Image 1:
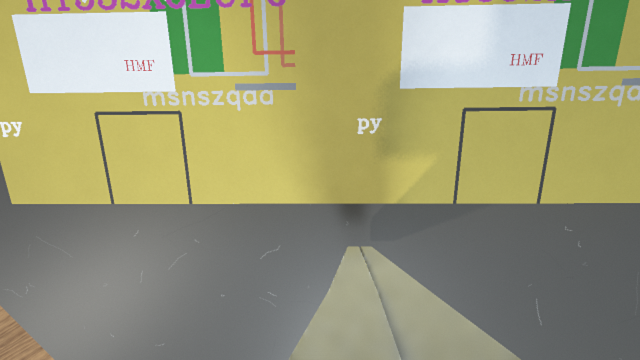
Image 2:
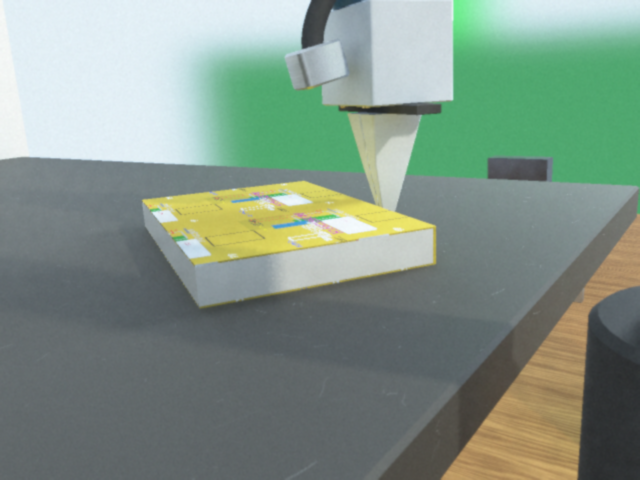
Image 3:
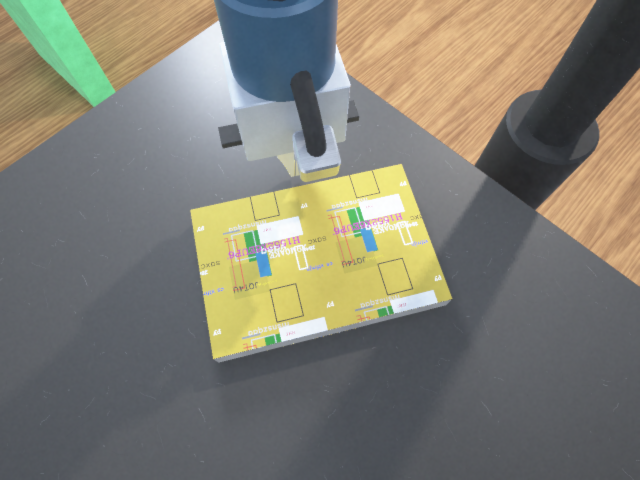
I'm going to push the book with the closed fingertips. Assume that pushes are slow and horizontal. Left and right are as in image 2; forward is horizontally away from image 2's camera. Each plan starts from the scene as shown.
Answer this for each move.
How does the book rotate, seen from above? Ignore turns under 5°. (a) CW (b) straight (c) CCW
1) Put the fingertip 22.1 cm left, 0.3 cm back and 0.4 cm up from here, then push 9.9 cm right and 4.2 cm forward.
a
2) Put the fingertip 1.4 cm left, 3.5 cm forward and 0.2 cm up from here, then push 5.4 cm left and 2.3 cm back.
c
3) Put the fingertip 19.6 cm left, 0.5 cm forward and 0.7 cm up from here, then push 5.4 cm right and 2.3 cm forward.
a
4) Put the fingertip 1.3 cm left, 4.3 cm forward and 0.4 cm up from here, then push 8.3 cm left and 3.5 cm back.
c
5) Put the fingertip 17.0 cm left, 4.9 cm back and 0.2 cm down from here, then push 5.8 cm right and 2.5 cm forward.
a
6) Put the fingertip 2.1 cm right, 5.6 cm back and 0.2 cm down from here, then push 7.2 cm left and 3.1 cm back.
a
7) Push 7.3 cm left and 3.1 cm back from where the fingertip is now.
b
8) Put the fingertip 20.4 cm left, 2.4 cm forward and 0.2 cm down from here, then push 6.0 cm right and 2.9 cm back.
a
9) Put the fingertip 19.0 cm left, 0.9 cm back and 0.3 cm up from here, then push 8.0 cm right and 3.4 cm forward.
a
